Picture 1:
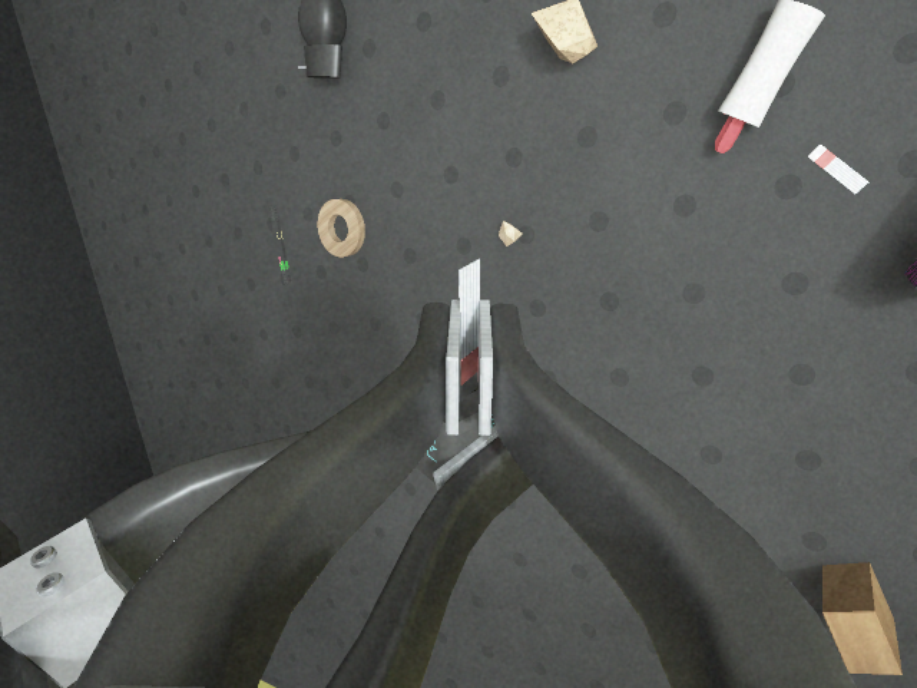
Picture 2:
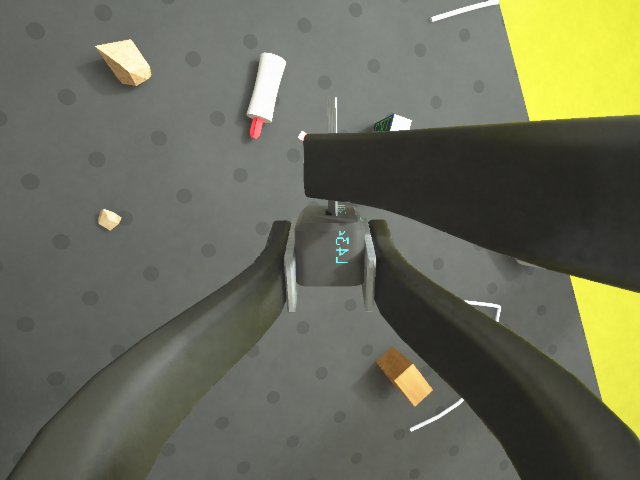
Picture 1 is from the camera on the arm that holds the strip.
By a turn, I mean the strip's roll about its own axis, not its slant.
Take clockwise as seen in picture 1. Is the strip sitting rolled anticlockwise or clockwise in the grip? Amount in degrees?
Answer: 31° clockwise

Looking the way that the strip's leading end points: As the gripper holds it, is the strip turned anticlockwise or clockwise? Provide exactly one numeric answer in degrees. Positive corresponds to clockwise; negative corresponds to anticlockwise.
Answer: 31

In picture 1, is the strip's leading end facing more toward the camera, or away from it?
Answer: Away
